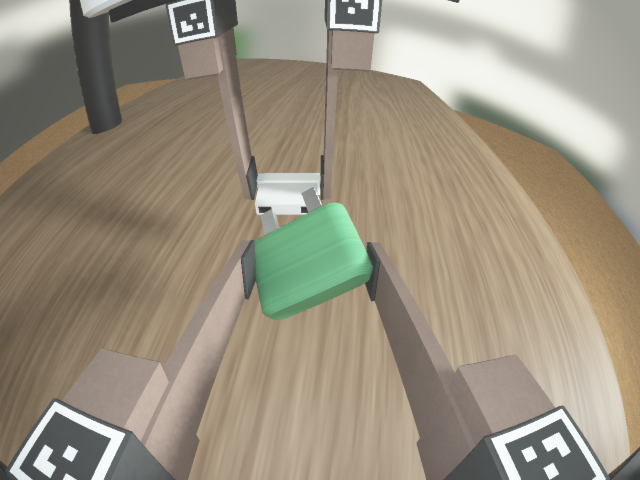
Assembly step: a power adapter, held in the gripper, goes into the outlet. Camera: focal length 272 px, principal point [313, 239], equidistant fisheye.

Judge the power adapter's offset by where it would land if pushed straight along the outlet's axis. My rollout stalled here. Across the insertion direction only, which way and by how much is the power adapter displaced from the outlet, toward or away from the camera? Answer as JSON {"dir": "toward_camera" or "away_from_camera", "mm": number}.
{"dir": "toward_camera", "mm": 10.9}
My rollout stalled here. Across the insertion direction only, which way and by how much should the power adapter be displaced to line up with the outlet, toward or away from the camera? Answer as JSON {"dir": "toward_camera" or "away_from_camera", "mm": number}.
{"dir": "away_from_camera", "mm": 10.9}
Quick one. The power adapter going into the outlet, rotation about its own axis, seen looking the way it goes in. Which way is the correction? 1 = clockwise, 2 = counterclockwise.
1
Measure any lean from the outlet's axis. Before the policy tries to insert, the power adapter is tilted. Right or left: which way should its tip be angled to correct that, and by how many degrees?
Right, 16.4 degrees
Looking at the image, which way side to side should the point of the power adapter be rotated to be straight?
Right
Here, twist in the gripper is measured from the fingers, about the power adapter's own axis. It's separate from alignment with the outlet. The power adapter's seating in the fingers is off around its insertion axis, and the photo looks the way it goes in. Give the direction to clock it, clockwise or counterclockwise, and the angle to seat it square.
clockwise, 24.0°
